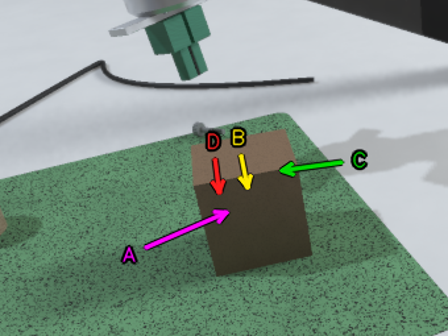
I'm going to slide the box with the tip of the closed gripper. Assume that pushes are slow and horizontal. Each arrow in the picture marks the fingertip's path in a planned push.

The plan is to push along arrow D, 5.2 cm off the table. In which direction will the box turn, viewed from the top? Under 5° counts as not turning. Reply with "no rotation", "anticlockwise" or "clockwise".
anticlockwise
